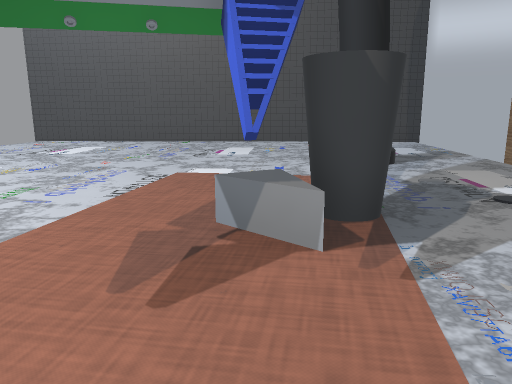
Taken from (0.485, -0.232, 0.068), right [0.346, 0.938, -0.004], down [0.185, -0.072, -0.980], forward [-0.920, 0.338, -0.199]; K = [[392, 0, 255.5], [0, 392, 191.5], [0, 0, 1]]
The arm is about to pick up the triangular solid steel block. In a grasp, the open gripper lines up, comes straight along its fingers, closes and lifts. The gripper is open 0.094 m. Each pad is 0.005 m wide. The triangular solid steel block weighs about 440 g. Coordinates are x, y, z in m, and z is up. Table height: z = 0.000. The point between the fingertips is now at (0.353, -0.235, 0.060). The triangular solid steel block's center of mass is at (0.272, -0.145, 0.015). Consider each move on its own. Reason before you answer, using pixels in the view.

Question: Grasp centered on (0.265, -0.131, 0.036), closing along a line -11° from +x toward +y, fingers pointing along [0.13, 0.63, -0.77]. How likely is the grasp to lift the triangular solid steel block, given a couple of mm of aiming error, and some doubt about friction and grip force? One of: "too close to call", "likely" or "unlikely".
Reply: Open fingertips: (271, 156) and (307, 177)
Their height above the table: 0.036 m
Way in: clear.
Between the pads: nothing. They close 0.005 m short of it.
Answer: unlikely

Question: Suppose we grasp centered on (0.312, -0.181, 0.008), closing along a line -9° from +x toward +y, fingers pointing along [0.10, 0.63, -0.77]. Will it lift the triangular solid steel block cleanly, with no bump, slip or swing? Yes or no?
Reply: Open fingertips: (221, 215) and (247, 280)
Their height above the table: 0.008 m
Way in: clear.
Between the pads: nothing. They close 0.010 m to the side of it.
Answer: No
